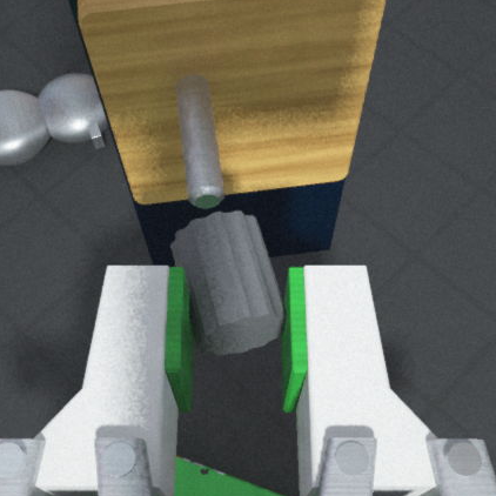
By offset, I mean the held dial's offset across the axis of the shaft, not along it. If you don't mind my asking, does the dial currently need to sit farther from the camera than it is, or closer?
farther

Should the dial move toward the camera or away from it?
away

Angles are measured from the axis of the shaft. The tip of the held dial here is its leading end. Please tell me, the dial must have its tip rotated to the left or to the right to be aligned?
To the right.

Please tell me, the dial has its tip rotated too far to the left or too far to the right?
Too far to the left.
